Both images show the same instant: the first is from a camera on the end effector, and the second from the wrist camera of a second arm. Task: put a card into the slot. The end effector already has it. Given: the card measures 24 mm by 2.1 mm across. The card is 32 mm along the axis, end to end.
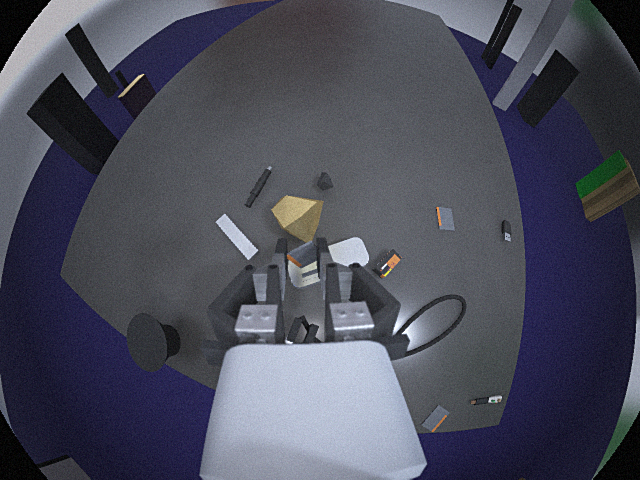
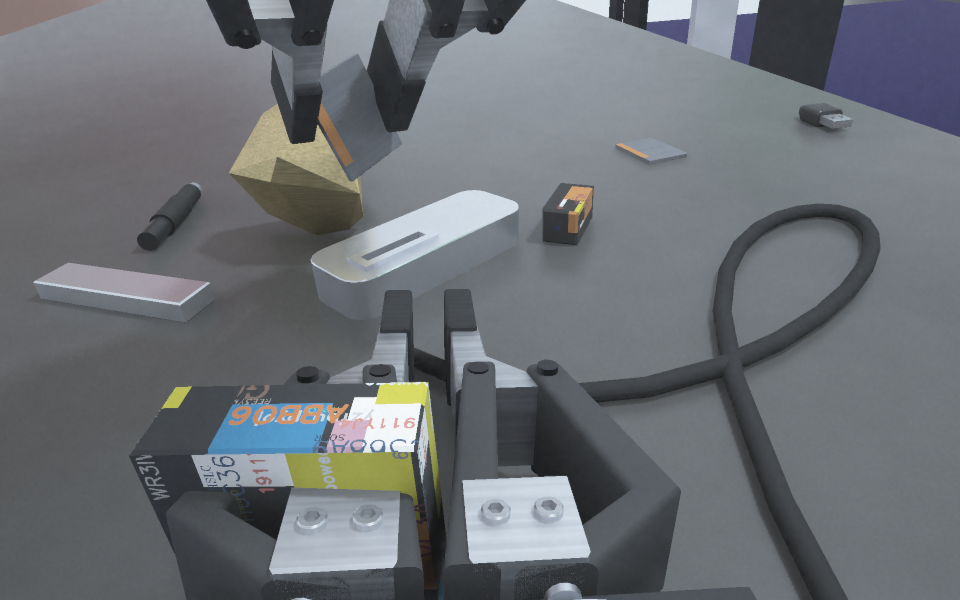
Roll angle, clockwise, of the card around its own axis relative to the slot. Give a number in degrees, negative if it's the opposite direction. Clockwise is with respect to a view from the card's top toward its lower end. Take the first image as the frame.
-4
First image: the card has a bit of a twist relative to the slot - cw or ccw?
ccw
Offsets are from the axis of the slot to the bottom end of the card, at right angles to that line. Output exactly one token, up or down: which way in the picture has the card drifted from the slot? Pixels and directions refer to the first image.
up
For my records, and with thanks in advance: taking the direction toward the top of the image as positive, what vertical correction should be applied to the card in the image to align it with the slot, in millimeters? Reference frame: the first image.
-3 mm
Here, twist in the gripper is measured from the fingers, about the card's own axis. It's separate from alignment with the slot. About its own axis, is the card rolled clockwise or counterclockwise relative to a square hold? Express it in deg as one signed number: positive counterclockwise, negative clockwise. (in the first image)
19
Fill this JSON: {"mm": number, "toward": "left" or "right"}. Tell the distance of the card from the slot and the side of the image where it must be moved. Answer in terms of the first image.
{"mm": 1, "toward": "right"}
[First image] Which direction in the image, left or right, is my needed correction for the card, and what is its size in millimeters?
Right, 1 mm
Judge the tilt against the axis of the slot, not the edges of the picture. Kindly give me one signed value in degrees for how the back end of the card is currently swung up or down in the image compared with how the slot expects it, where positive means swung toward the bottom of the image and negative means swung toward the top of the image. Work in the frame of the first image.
-6°
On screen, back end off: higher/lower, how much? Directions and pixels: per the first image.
Higher, 6°
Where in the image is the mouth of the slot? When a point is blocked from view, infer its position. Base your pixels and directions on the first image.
(314, 271)
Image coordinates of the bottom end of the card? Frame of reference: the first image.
(312, 261)
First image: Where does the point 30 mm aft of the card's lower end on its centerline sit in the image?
(298, 249)
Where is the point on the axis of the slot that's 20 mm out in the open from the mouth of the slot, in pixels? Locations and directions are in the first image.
(313, 267)
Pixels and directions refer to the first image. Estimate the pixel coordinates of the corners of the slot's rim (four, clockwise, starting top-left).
(301, 273), (325, 265), (327, 269), (302, 277)
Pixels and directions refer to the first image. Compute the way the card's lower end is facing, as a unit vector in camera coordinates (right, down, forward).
[0.31, 0.40, 0.86]
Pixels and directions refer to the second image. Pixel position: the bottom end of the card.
(376, 162)
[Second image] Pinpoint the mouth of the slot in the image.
(394, 245)
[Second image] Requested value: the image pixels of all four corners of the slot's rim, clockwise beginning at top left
(360, 256), (418, 231), (426, 234), (367, 260)
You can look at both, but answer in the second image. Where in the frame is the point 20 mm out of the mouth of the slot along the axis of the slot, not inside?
(387, 192)
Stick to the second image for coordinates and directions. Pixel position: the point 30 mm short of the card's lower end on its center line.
(331, 76)
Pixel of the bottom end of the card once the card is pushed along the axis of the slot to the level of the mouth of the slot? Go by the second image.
(387, 242)
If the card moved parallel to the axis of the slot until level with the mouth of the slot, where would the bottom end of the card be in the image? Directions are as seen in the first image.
(313, 268)
